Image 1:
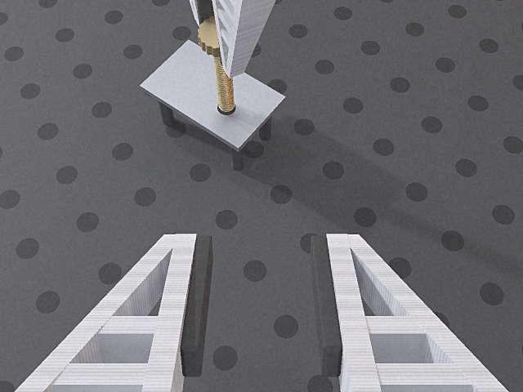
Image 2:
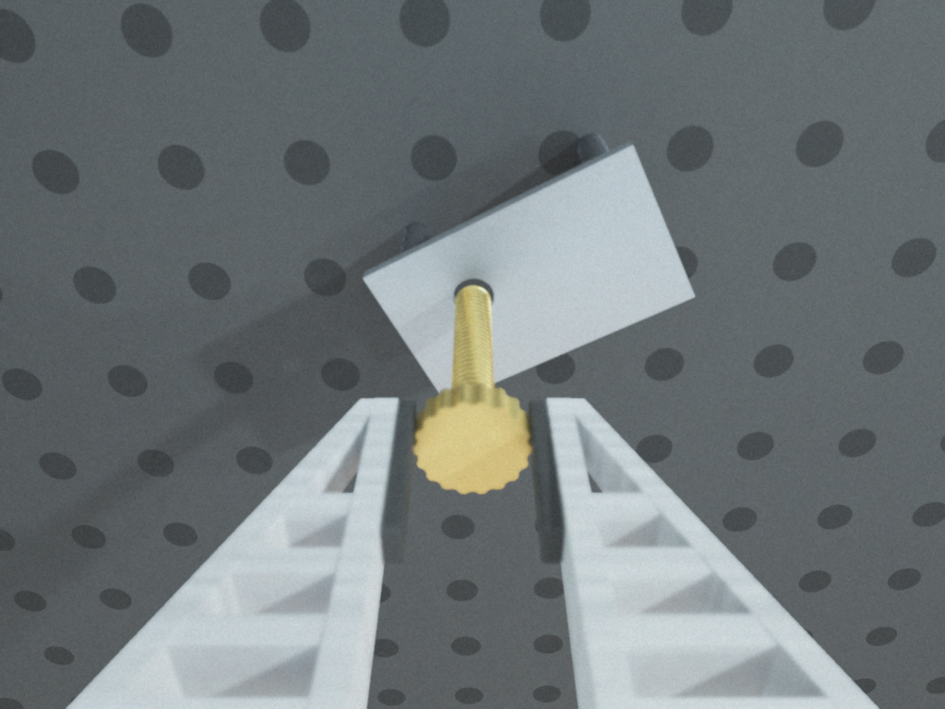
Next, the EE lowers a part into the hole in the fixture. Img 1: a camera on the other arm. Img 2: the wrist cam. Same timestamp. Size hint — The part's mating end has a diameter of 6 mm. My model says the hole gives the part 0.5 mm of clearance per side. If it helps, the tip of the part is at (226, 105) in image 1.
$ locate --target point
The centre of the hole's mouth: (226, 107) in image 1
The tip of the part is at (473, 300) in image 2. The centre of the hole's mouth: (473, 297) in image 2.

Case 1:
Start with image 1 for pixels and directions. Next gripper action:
It's lined up and straight, so slide it straight in.
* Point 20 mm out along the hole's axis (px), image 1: (223, 72)
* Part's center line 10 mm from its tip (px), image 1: (225, 88)
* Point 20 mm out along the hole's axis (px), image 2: (473, 361)
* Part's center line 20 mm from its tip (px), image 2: (472, 366)
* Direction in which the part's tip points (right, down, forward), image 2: [0.00, -0.53, 0.85]
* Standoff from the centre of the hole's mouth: 1.2 mm
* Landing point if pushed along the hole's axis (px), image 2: (473, 297)
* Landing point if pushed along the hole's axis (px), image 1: (226, 107)
